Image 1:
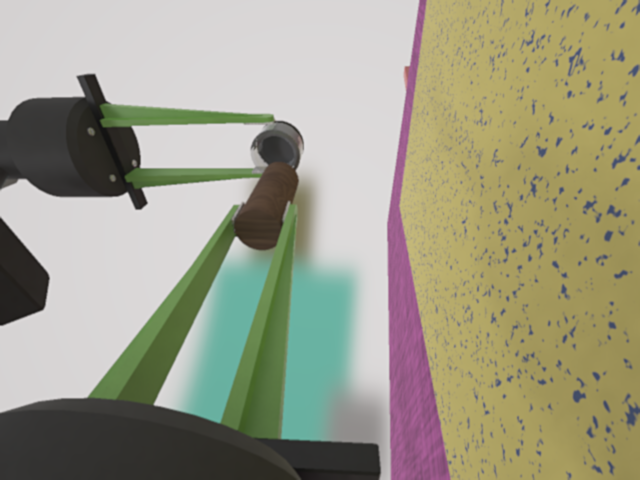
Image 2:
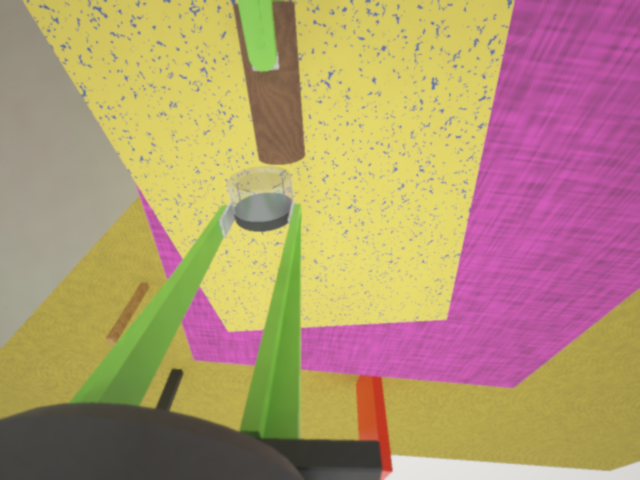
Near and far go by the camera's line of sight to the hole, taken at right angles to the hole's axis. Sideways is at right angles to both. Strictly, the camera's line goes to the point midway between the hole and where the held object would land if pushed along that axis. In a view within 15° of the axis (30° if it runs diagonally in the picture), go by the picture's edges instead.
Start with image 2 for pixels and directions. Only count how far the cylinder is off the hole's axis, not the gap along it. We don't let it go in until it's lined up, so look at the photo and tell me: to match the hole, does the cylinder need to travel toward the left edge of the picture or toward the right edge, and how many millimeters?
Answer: Toward the left edge, 13.5 mm

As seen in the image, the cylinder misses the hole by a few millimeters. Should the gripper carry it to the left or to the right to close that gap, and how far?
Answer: To the left, 13.5 mm

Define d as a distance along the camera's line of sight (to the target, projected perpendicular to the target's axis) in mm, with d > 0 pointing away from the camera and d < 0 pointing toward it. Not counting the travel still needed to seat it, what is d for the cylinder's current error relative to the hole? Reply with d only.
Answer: 1.3

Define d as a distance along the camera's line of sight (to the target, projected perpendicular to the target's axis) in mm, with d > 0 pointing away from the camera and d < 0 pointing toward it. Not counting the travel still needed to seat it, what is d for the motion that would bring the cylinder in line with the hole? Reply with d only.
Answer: -1.3
